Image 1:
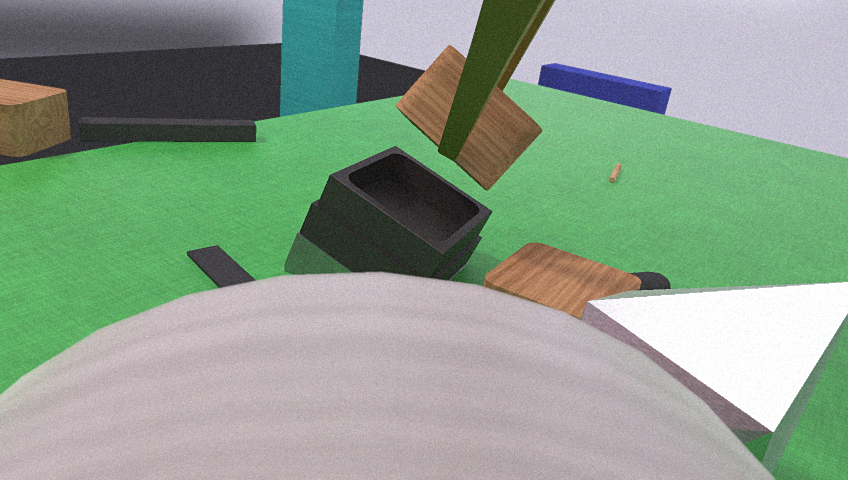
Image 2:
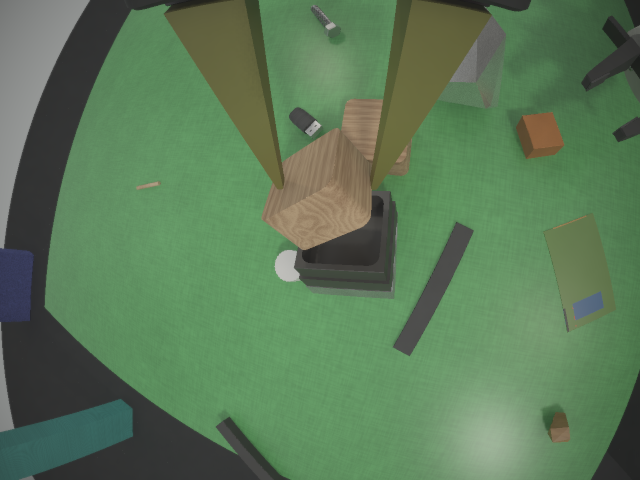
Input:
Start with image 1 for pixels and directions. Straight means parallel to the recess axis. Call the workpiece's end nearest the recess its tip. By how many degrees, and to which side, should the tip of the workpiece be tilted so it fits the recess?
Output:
15° to the right
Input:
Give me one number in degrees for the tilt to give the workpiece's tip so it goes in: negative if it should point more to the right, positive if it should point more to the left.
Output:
-15°
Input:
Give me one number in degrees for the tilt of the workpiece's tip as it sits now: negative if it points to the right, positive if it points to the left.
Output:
+15°
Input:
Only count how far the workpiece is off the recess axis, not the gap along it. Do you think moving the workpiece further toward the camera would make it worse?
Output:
Yes
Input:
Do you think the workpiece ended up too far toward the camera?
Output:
Yes
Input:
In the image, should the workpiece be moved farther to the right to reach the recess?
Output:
No
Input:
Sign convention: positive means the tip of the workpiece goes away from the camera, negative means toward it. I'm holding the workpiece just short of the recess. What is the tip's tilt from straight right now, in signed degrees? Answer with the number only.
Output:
-24
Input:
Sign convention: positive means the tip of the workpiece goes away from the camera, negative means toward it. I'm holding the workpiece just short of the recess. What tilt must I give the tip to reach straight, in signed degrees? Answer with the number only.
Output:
24
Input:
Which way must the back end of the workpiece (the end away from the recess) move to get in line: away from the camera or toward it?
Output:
Toward it
